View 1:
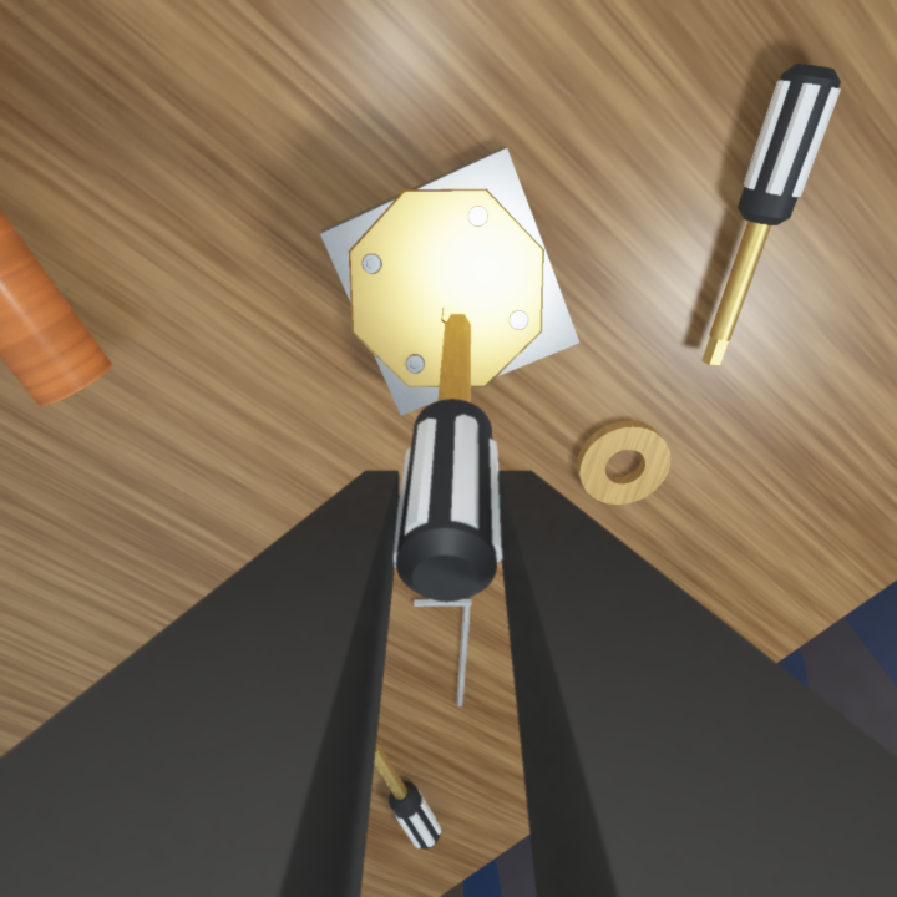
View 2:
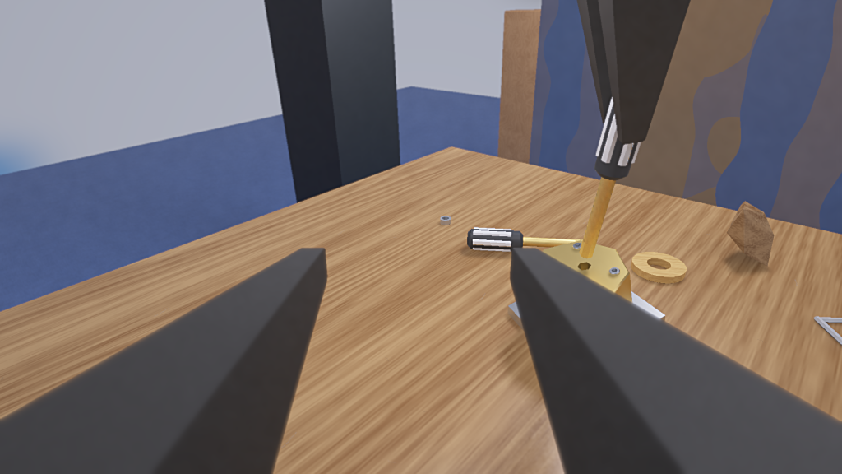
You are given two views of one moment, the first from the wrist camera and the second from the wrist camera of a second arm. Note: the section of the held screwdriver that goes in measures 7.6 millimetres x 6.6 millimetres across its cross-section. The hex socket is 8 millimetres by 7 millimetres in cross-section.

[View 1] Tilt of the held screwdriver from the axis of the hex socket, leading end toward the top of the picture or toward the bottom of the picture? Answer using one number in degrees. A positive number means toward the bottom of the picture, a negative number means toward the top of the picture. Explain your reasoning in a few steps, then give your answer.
Leading end at (457, 323)
50 mm back along its center line: (453, 421)
If it were straight, that would be at (448, 341)
The difference has a component of 81.9 px toward the bottom of the picture
At about 4.59 px/mm, that's 81.9 / 4.59 = 17.8 mm
Its tail end leans asin(17.8 / 50) = 21° that way, so its leading end points toward the top of the picture
Final answer: -21
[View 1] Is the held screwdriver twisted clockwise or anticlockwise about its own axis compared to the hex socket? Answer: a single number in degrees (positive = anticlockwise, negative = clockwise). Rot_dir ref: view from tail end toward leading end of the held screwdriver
-23
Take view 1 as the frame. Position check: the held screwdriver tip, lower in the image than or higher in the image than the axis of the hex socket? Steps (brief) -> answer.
Leading end at (457, 323), hex socket at (453, 315)
Gap along the axis ≈ 6.4 mm
Pushed straight in, it lands at (458, 322)
Its miss has a component of 6.3 px toward the bottom of the picture
Scale that way ≈ 3.5 px/mm
Offset = 6.3 / 3.5 = 1.8 mm
Final answer: Lower
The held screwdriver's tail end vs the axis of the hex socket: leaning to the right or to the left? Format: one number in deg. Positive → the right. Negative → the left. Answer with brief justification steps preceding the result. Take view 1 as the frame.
Leading end at (457, 323)
50 mm back along its center line: (453, 421)
If it were straight, that would be at (448, 341)
The difference has a component of 3.7 px to the right
At about 4.62 px/mm, that's 3.7 / 4.62 = 0.8 mm
Its tail end leans asin(0.8 / 50) = 1° that way, so its leading end points to the left
Final answer: 1
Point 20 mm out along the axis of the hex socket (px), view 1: (450, 320)
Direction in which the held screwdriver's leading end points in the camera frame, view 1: [0.03, -0.58, 0.81]
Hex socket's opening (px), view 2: (584, 266)
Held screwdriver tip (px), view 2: (585, 255)
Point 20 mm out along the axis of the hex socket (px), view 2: (580, 239)
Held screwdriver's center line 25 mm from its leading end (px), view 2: (596, 218)
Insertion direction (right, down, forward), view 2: [0.30, 0.80, 0.52]
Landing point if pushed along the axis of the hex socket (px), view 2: (586, 263)
